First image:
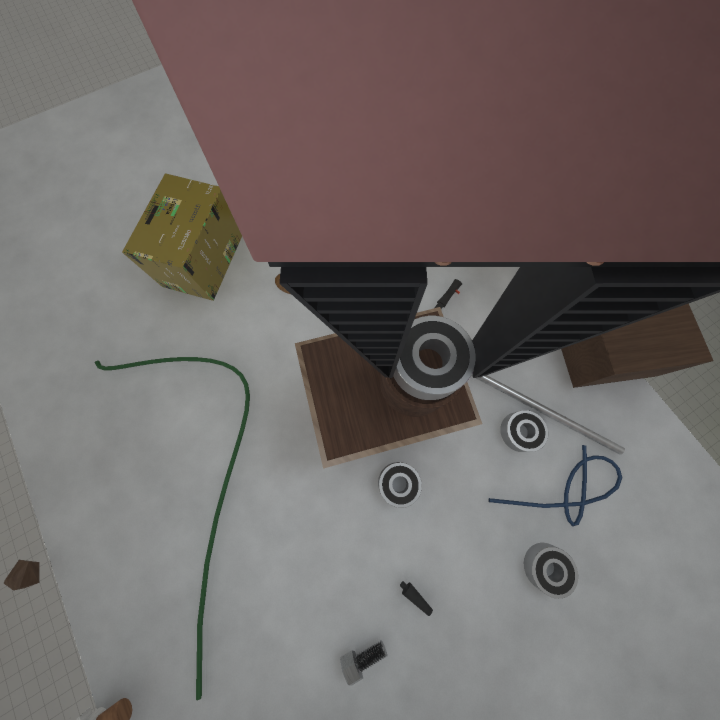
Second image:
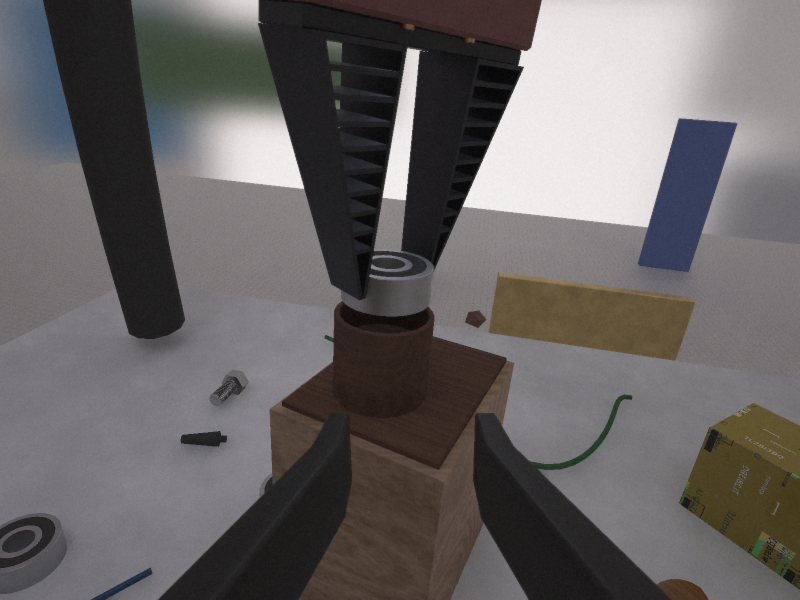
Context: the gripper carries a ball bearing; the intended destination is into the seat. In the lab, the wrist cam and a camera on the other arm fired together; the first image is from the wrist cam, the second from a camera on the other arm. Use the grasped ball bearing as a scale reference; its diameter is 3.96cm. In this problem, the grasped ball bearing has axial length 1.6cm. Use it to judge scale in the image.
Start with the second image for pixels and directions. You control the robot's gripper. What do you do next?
It's lined up and straight, so guide it straight in.
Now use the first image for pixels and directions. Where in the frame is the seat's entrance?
[425, 366]
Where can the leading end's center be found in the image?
[428, 362]
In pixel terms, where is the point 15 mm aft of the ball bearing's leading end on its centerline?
[434, 354]
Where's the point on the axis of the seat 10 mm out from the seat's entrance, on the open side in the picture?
[429, 361]
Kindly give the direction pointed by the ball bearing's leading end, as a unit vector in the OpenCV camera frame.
[0.00, 0.28, 0.96]
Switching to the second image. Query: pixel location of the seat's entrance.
[384, 312]
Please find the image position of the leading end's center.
[385, 297]
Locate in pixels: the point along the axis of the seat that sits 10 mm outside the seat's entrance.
[386, 291]
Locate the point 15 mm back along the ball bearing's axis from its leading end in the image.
[387, 265]
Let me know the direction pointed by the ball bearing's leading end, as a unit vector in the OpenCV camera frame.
[-0.07, 0.92, 0.40]
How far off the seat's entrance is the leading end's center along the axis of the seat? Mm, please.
7.4 mm
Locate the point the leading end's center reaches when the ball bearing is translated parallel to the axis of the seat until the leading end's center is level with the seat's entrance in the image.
[384, 312]
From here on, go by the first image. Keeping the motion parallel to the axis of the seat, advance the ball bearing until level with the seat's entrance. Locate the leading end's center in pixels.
[425, 366]
